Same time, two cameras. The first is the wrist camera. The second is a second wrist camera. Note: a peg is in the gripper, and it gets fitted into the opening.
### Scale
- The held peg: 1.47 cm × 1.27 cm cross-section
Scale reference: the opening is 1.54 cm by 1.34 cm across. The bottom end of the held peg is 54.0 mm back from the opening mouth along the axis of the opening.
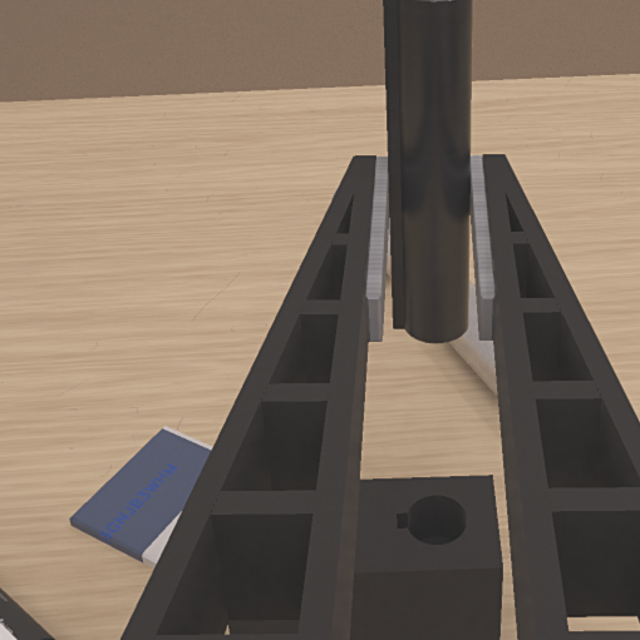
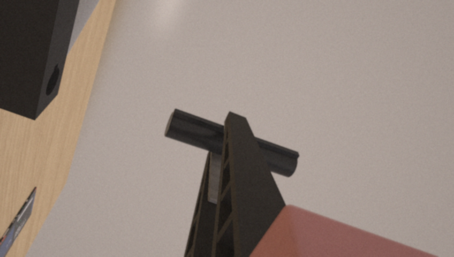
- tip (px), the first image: (436, 324)
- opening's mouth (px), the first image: (436, 519)
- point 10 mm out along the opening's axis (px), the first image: (436, 487)
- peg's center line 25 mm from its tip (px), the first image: (435, 213)
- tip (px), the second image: (168, 123)
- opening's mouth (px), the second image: (52, 81)
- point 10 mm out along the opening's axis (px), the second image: (75, 90)
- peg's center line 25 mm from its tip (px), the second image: (216, 140)
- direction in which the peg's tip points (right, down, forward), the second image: [-0.91, -0.32, -0.26]
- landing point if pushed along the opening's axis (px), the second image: (53, 80)
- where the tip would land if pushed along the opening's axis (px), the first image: (437, 514)
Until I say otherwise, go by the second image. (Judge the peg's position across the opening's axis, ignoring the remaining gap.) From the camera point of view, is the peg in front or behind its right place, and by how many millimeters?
Behind, 1.2 mm
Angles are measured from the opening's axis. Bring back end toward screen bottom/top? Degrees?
Toward screen bottom, 2°
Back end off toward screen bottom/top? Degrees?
Toward screen top, 2°
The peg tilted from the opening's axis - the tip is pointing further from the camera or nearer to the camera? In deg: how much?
3° nearer
